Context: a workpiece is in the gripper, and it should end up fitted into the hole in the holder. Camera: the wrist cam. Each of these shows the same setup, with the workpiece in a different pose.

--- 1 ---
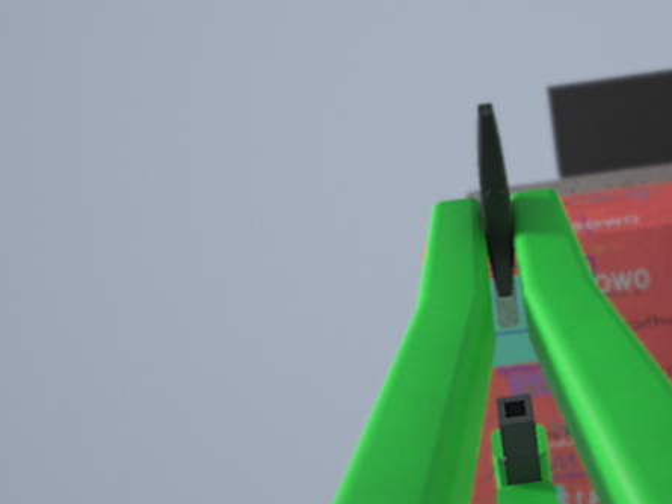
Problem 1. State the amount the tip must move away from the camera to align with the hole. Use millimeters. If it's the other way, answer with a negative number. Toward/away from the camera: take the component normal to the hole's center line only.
2.0
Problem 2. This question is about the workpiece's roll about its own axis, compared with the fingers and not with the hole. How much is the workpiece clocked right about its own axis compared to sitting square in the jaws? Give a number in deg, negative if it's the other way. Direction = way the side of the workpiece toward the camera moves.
0
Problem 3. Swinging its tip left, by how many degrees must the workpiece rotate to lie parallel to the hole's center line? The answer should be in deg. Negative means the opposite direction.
-1
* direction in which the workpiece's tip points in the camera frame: [0.10, 0.91, 0.41]

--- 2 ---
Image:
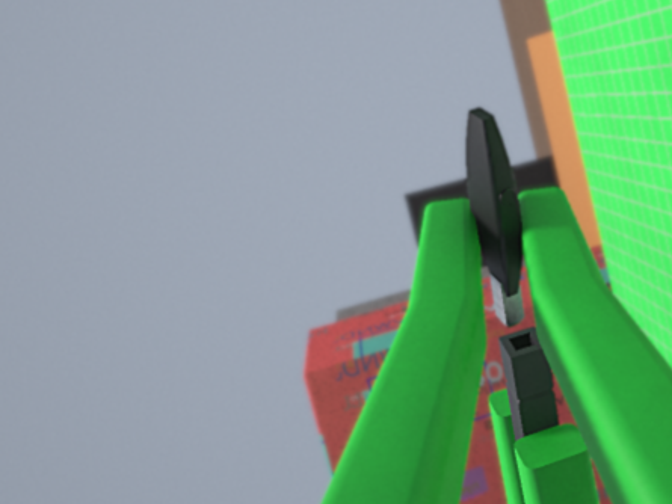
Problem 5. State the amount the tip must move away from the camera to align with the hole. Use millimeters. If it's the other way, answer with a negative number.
-3.5
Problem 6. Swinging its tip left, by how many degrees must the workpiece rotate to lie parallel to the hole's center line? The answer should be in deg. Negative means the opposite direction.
-1
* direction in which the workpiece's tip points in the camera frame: [0.13, 0.89, 0.44]

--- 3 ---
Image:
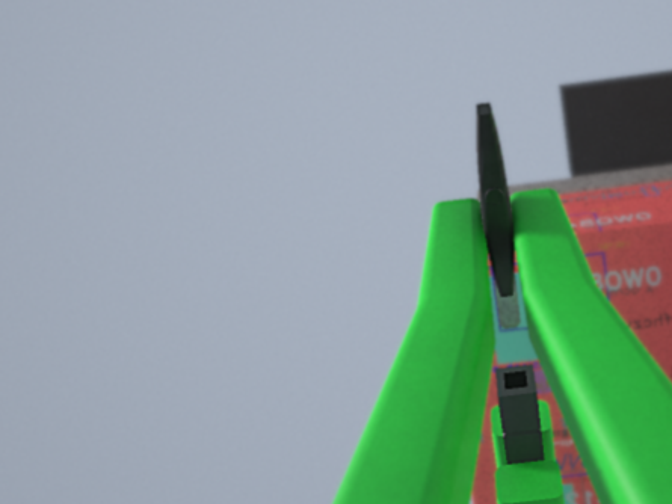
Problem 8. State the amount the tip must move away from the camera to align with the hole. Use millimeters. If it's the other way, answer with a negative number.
-4.9
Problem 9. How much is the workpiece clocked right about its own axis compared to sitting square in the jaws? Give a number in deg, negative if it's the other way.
0
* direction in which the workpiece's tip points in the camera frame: [0.12, 0.91, 0.40]

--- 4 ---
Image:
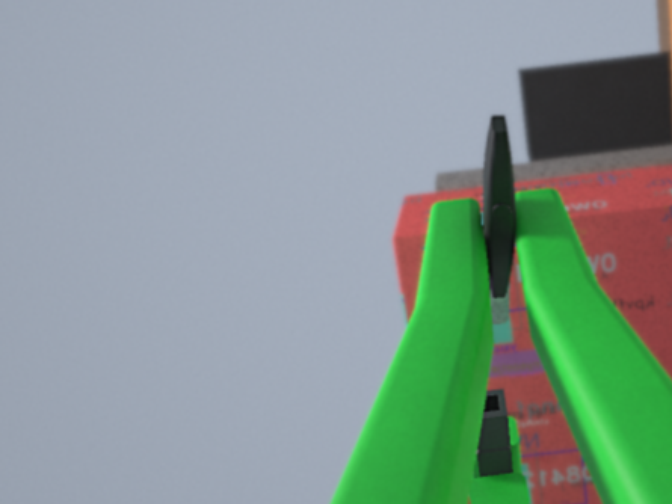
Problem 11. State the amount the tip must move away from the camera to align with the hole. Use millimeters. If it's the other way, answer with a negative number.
1.9
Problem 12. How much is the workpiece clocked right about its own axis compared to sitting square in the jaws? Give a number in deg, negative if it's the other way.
1
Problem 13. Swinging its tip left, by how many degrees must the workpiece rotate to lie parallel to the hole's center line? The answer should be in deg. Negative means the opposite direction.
-4
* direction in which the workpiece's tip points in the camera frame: [0.01, 0.85, 0.53]

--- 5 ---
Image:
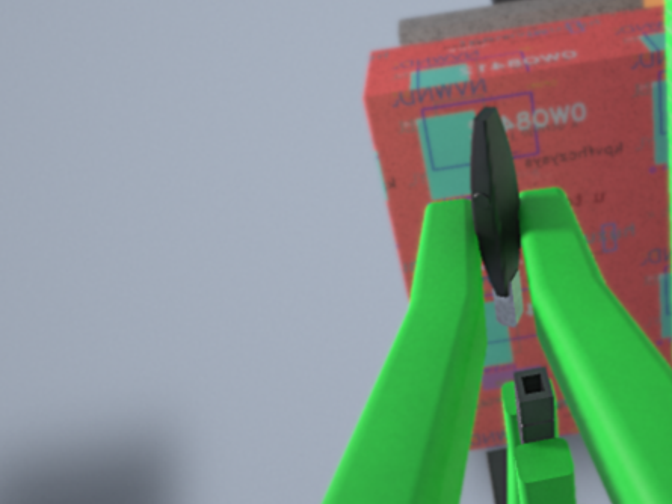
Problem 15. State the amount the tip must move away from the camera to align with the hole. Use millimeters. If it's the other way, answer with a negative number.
1.9
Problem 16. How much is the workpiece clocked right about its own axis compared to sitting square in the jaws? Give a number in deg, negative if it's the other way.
-25
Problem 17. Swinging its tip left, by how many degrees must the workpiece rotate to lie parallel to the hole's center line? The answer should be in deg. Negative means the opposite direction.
2
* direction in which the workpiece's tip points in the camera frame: [0.11, 0.89, 0.45]

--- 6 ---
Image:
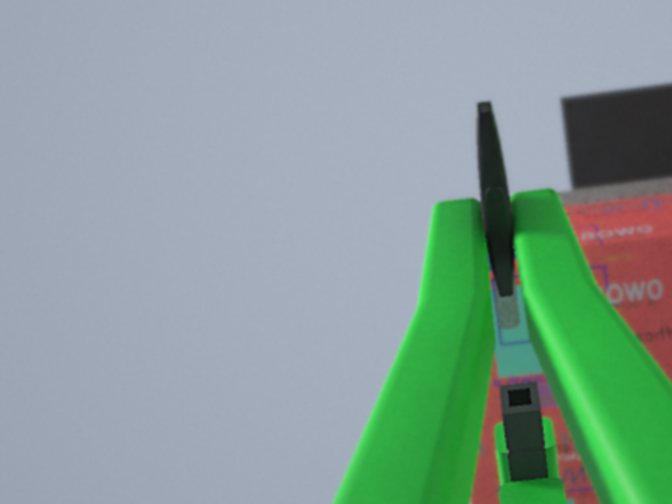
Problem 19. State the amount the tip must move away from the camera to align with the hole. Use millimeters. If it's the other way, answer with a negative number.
-5.2
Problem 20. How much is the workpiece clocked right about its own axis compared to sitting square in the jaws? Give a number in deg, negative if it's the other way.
0
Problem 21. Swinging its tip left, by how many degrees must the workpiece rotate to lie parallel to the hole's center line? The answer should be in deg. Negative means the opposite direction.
0
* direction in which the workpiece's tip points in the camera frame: [0.11, 0.92, 0.38]

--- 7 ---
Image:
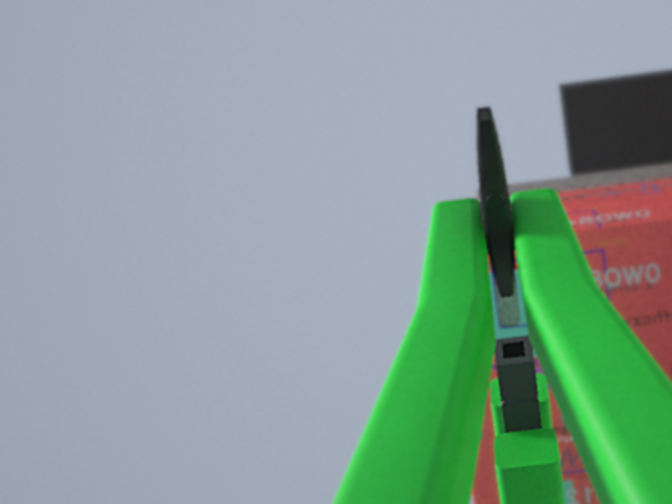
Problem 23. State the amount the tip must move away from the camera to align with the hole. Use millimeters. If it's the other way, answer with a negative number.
0.0
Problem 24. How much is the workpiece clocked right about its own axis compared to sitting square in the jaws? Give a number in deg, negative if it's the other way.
0
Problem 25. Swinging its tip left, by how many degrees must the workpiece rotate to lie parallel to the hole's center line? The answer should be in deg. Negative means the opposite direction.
0
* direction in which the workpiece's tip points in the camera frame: [0.11, 0.89, 0.45]

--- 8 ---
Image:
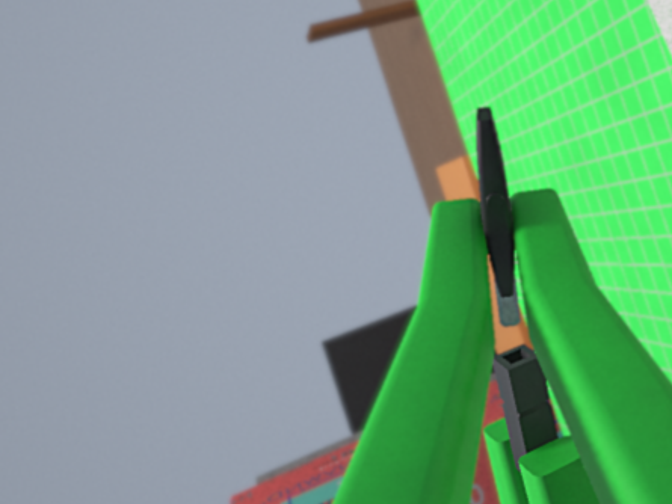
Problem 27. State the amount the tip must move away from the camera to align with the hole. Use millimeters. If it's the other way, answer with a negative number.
2.1
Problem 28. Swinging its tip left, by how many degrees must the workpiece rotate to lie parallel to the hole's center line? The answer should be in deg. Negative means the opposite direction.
-4
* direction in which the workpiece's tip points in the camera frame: [0.11, 0.89, 0.45]
